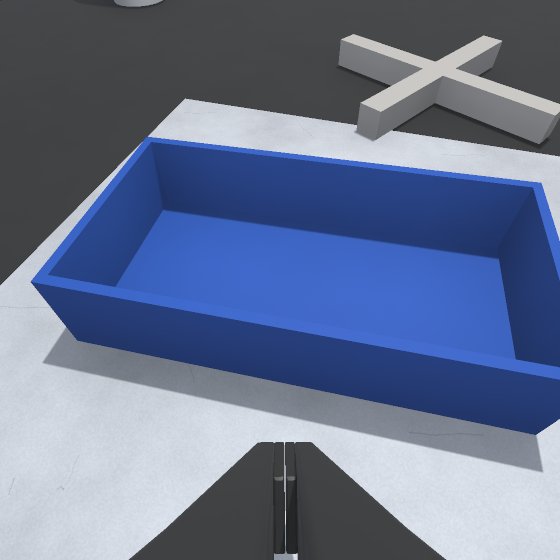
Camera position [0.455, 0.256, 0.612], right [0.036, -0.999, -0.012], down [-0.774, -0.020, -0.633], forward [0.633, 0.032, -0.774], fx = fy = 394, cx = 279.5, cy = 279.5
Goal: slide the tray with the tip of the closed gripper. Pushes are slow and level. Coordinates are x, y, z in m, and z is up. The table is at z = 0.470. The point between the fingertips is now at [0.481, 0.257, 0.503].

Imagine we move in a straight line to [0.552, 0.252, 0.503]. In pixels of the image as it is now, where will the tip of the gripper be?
[303, 264]

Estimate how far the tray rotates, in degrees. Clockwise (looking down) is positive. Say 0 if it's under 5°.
0

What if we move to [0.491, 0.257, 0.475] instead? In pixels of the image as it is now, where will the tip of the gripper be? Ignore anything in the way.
[286, 460]

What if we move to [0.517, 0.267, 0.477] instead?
[261, 381]

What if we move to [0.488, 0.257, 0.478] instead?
[285, 468]

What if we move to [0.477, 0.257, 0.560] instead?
[283, 391]

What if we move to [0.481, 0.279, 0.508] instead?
[194, 464]
